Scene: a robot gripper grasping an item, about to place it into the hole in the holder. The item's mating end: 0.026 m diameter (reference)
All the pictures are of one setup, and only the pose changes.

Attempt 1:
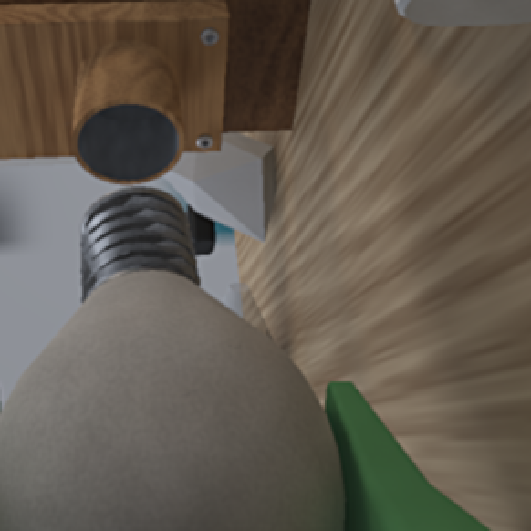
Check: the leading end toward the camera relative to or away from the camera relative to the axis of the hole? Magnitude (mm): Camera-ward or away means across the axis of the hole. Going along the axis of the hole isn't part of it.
away, 3.5 mm

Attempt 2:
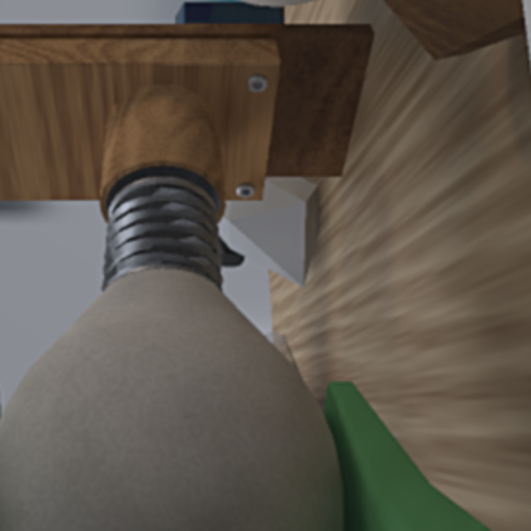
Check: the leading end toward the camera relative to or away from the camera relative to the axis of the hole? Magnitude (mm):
away, 0.4 mm

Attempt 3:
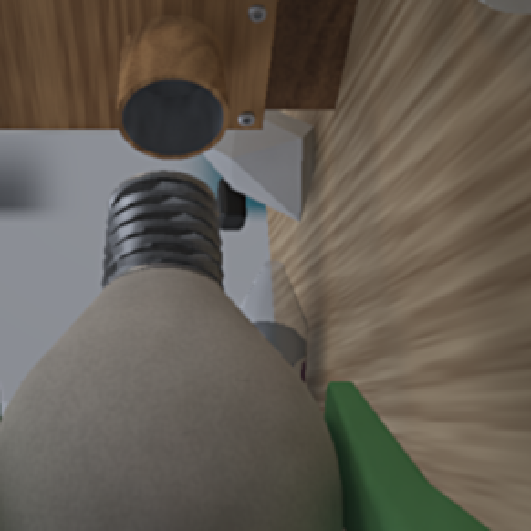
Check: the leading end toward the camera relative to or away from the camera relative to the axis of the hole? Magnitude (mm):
away, 1.0 mm

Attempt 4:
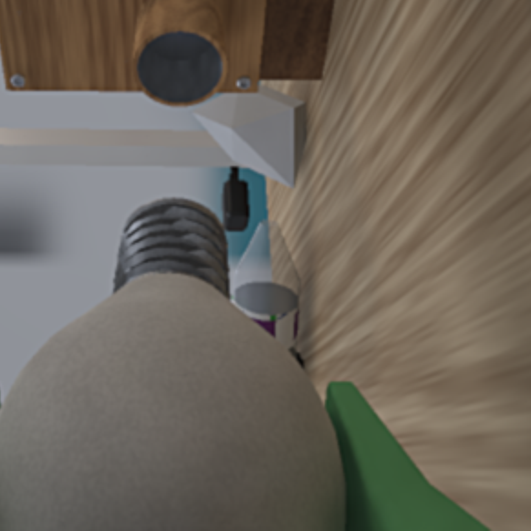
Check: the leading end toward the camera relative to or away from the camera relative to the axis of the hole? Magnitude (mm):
away, 6.7 mm

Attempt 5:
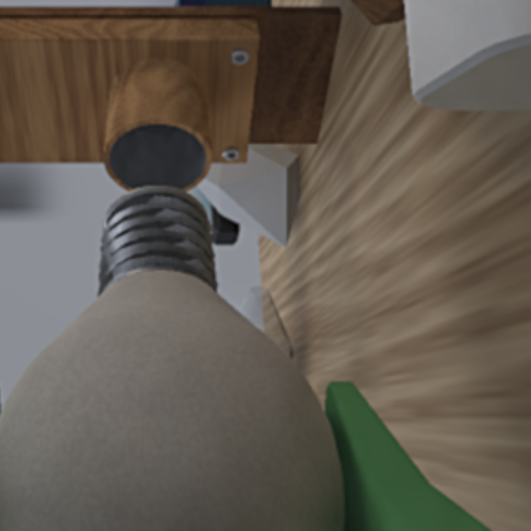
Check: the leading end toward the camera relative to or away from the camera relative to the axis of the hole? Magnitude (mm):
toward, 6.2 mm

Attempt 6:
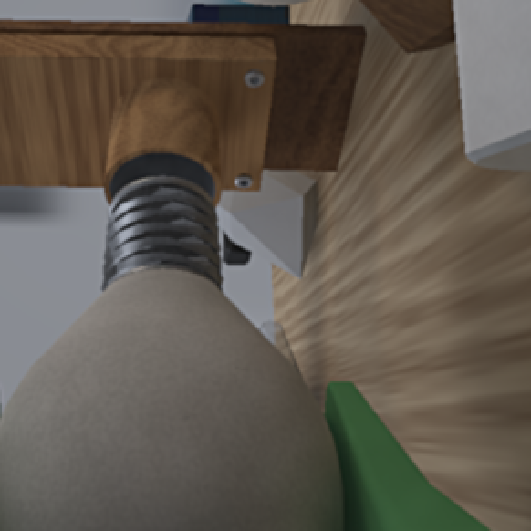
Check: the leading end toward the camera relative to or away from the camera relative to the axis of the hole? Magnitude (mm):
toward, 5.1 mm

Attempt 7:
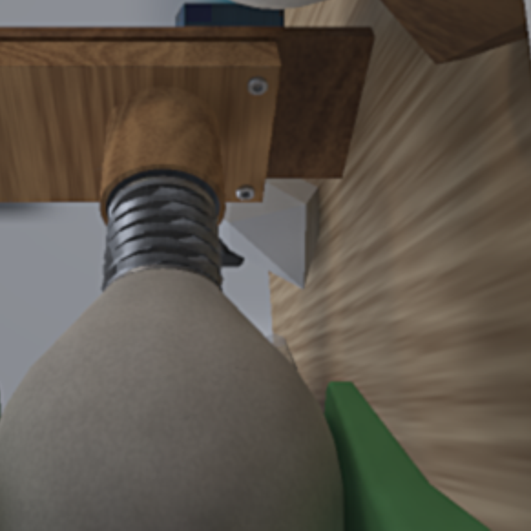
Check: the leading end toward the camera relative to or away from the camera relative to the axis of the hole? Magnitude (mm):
0.0 mm

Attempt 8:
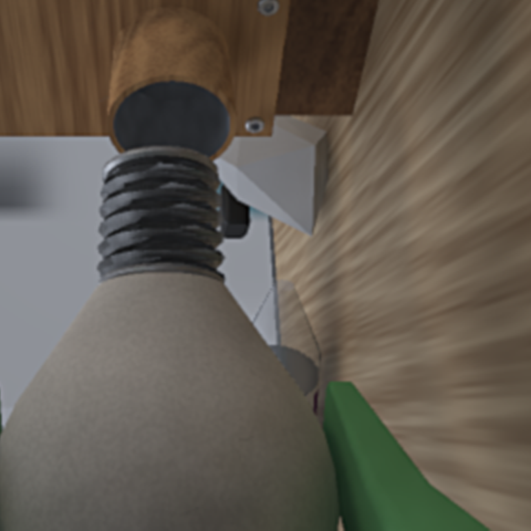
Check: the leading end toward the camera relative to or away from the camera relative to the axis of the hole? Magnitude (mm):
away, 1.2 mm
